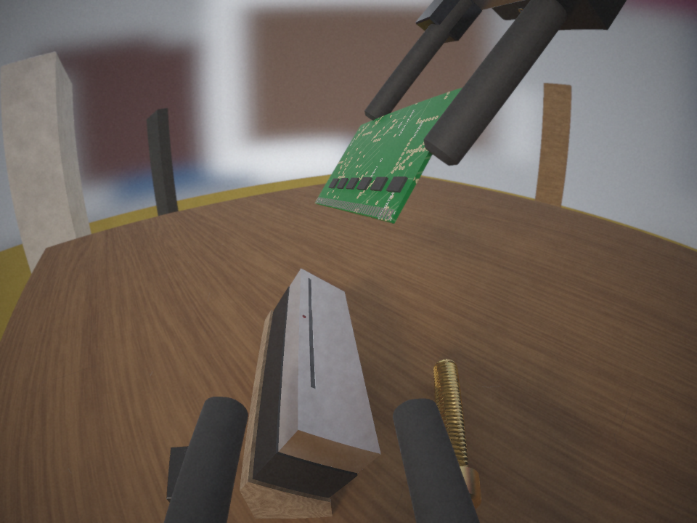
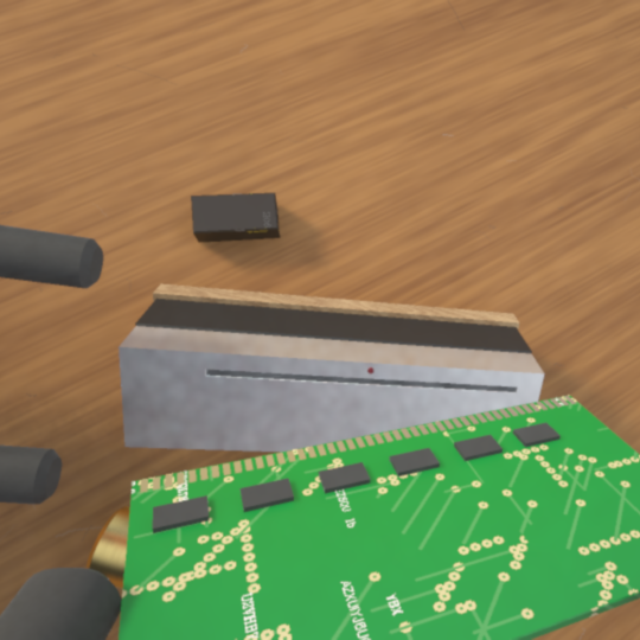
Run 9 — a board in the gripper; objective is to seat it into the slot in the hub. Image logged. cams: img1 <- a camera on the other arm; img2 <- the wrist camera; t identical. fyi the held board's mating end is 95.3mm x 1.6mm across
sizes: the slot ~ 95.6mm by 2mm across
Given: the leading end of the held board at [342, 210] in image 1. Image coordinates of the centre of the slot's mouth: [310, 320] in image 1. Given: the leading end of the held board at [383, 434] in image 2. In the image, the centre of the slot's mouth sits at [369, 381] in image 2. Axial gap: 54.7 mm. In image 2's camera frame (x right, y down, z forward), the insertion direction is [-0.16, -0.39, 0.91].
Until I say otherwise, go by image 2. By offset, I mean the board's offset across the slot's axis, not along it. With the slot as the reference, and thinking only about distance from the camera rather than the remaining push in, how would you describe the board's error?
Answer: Closer to the camera than the target
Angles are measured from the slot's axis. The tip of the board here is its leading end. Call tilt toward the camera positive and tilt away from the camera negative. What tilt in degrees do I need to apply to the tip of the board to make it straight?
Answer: -2°
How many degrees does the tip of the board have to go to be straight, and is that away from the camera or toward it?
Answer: 2°, away from the camera
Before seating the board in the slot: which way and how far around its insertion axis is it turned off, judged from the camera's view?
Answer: counterclockwise 6°
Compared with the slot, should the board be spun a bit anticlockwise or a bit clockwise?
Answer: clockwise
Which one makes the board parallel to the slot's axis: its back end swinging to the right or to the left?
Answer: Left
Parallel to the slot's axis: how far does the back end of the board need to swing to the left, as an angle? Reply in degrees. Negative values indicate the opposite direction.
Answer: 14
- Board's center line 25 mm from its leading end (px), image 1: [370, 161]
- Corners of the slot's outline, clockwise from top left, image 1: [308, 279], [311, 280], [315, 384], [311, 383]
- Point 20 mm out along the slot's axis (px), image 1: [332, 289]
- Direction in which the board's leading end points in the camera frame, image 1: [-0.49, 0.87, 0.05]
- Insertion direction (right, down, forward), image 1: [-0.55, 0.79, 0.28]
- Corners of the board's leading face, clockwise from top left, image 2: [147, 478], [560, 396], [560, 402], [148, 485]
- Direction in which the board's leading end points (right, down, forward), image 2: [-0.40, -0.38, 0.83]
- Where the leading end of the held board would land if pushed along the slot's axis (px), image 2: [373, 331]
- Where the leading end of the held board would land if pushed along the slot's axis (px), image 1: [280, 305]
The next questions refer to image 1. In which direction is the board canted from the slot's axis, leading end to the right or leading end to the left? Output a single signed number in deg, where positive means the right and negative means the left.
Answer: 5
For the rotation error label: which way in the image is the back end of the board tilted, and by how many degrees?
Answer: Left, 5°
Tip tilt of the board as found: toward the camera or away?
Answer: As found, the tip is tilted 14° toward the camera.
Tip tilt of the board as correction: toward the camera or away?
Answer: As correction, the tip should be tilted 14° away from the camera.
